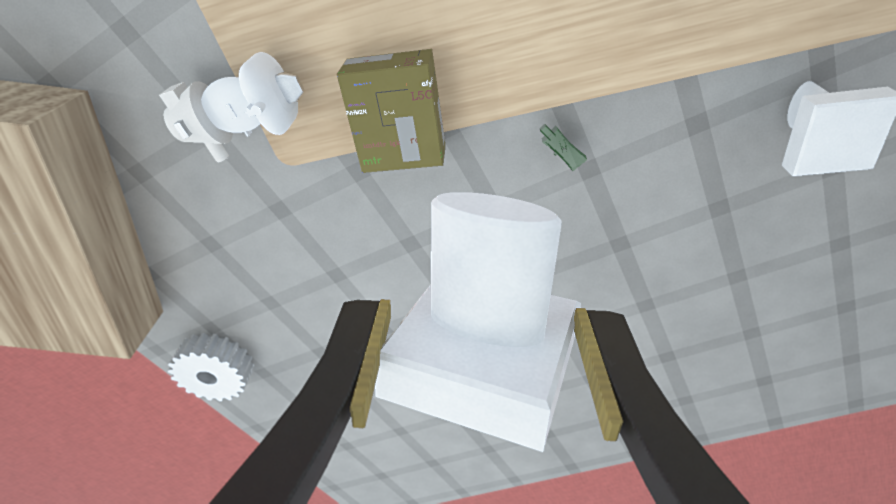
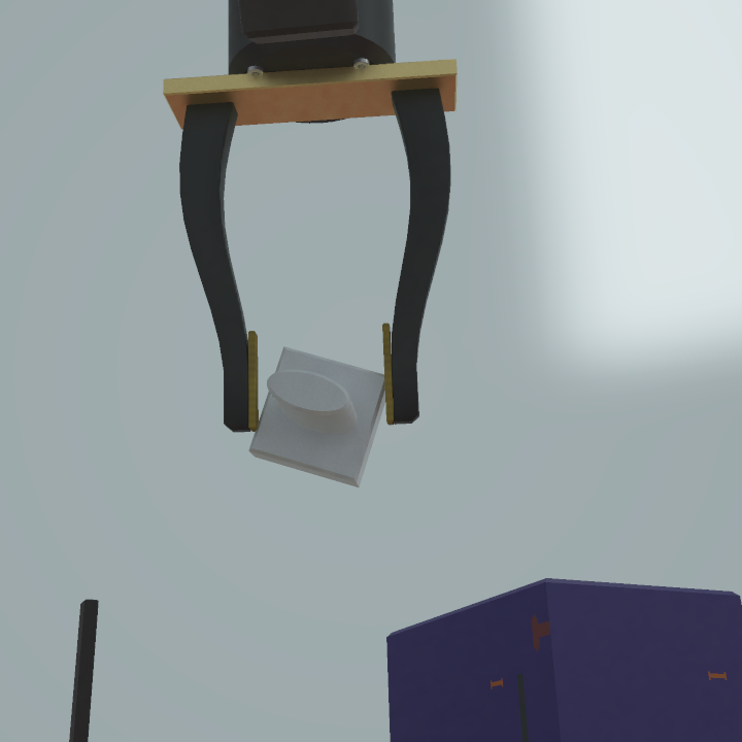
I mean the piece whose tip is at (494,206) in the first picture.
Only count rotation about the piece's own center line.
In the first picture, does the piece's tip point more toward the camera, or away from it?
Toward

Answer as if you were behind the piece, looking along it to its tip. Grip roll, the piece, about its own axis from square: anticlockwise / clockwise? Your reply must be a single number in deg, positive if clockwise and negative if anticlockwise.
-19

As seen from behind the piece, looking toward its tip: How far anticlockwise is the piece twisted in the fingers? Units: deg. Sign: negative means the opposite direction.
19

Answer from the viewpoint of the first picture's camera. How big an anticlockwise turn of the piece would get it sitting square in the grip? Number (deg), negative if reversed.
19
